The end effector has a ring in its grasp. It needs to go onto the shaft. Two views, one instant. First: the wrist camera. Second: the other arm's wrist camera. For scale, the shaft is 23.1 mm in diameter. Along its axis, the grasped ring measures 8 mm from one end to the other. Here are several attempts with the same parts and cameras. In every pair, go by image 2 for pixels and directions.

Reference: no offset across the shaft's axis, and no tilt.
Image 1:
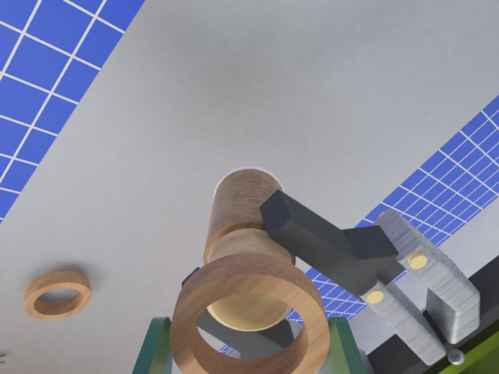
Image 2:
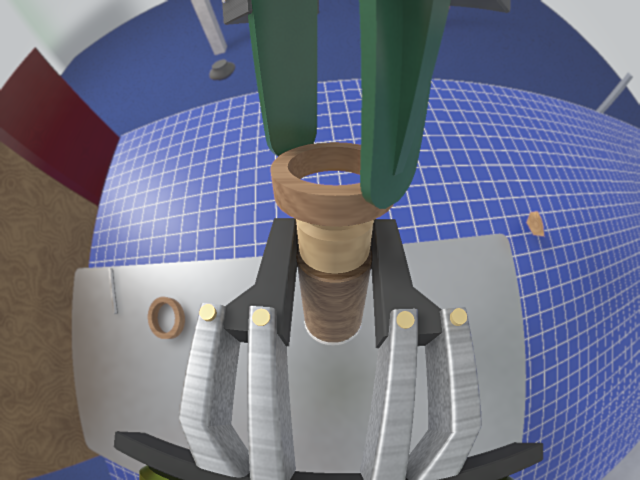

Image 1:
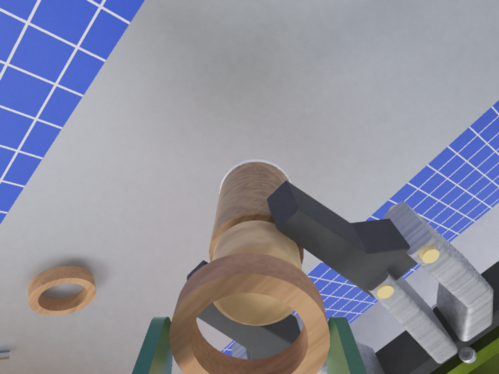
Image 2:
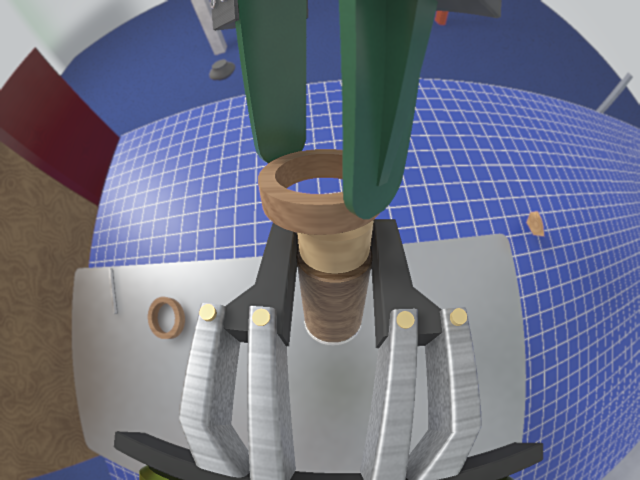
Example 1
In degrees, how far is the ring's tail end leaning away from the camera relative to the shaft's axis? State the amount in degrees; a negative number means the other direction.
1
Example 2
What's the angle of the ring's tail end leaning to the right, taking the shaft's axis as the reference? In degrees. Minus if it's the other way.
-1
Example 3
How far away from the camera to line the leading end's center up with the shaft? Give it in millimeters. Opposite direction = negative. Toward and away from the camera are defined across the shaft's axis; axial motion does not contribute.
1.0
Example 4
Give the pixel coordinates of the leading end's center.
(323, 197)
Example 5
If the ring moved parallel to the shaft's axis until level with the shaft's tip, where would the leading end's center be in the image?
(323, 212)
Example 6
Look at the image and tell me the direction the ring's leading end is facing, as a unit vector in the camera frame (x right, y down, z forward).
[0.03, 0.77, 0.64]
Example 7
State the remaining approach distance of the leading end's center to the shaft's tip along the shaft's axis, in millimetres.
5.1 mm
